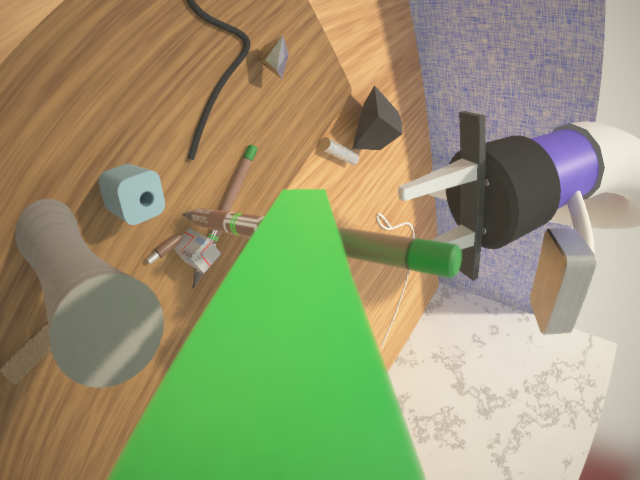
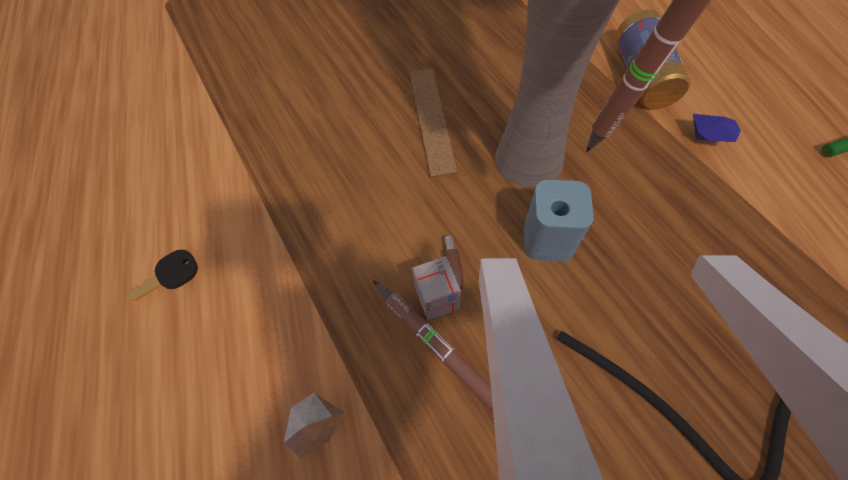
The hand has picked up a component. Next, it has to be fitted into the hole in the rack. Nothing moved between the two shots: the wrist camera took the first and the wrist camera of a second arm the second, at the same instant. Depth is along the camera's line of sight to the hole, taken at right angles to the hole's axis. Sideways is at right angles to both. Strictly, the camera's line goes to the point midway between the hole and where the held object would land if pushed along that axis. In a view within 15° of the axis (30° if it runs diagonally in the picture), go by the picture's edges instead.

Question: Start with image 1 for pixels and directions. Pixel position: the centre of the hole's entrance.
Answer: [146, 199]

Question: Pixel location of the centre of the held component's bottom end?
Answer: [183, 214]

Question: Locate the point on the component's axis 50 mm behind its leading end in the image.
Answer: [242, 224]

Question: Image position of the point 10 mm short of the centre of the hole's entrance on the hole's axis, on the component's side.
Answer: [153, 202]

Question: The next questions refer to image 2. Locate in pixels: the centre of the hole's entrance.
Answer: [560, 207]

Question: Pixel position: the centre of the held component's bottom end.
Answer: [587, 151]

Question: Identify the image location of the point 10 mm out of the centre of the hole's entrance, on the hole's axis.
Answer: [564, 197]

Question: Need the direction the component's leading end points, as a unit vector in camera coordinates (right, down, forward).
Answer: [-0.08, 0.41, 0.91]

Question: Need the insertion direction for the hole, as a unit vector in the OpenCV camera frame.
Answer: [0.05, 0.45, 0.89]

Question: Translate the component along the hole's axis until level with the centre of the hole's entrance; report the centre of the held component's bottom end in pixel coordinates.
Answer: [562, 207]

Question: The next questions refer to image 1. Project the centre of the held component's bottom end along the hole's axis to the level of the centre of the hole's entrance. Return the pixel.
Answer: [146, 197]

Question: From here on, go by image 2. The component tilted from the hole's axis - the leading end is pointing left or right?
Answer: left

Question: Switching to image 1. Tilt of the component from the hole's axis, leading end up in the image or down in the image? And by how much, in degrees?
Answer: down, 7 degrees

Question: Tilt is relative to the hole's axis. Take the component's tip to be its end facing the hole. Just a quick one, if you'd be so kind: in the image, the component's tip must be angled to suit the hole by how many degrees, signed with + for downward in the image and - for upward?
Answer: -7°
